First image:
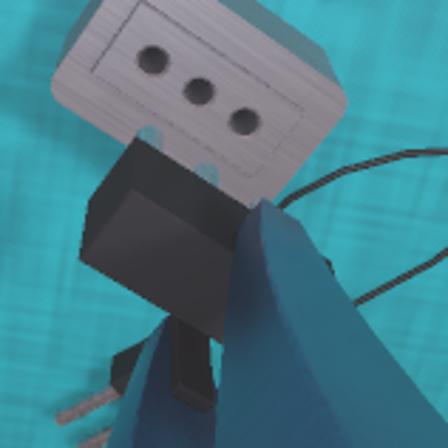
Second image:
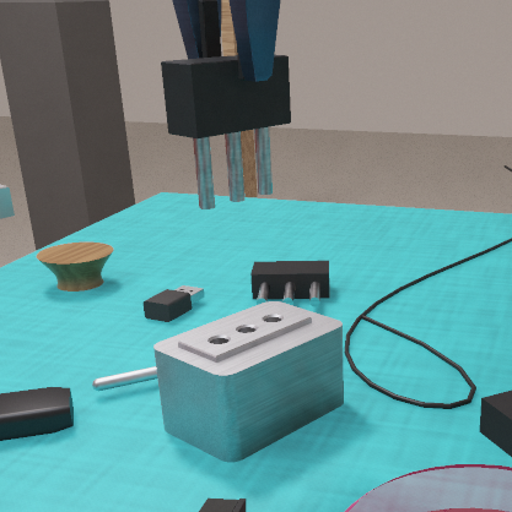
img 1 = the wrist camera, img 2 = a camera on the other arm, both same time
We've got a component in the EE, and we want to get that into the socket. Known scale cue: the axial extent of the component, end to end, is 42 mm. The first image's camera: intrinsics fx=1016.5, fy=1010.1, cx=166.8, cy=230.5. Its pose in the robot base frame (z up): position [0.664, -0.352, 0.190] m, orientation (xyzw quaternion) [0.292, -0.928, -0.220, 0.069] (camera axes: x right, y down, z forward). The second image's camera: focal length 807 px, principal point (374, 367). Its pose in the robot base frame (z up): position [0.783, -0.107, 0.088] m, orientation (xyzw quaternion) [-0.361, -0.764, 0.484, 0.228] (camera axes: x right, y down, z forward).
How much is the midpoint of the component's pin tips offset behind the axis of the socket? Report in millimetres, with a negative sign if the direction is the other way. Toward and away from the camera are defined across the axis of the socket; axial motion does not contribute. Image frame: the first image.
0.0

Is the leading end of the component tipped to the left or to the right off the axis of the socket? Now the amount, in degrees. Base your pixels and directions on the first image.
0°

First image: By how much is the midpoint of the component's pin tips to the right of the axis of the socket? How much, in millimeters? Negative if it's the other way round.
0.0

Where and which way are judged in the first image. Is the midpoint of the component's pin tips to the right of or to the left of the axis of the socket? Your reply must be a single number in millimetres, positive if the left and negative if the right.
0.0
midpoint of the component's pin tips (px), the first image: (206, 174)
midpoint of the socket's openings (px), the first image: (199, 93)
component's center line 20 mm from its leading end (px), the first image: (210, 225)
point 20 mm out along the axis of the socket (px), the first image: (202, 126)
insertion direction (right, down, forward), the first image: [0.00, -0.45, 0.89]
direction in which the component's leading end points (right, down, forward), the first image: [0.00, -0.45, 0.89]
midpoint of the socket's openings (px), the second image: (246, 328)
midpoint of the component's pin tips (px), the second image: (237, 200)
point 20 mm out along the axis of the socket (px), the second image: (242, 271)
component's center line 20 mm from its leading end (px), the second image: (232, 134)
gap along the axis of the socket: 43.4 mm
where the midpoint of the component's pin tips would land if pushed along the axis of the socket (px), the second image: (246, 328)
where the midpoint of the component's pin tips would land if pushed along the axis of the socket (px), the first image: (199, 93)
